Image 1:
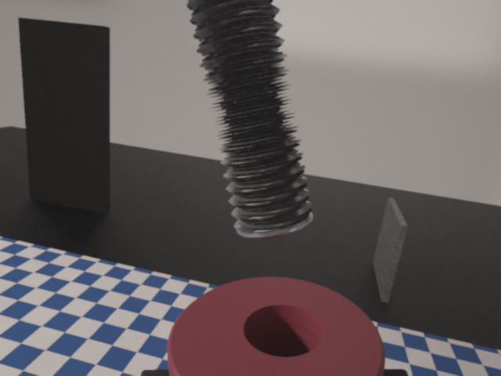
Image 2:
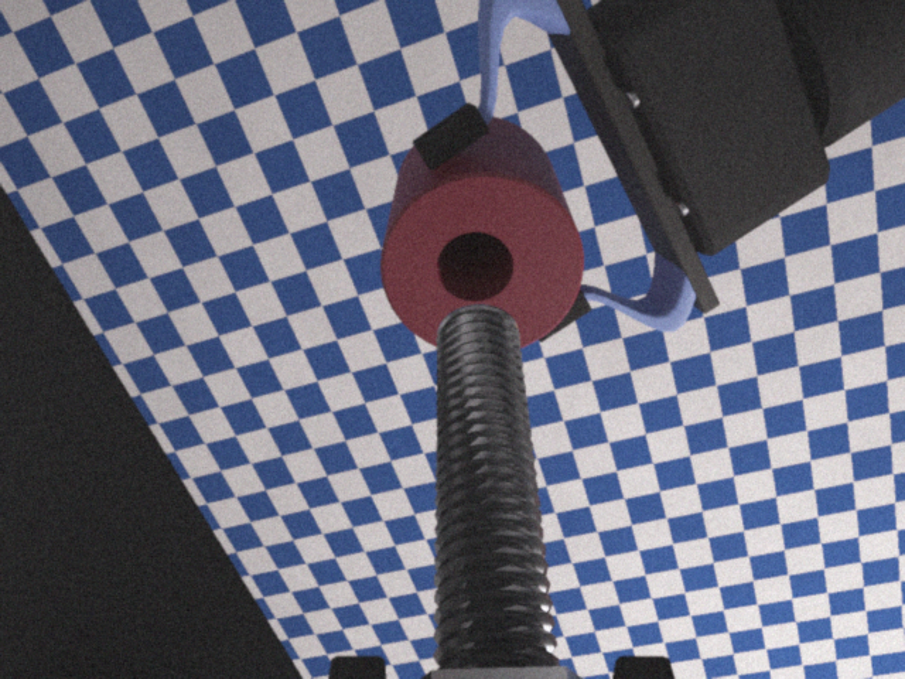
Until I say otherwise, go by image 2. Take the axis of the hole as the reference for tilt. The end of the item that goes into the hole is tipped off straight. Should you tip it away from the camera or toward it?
away
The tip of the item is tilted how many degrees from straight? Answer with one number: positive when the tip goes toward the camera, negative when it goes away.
+12°
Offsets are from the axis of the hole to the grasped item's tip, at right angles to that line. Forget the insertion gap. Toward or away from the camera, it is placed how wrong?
Too far away from the camera
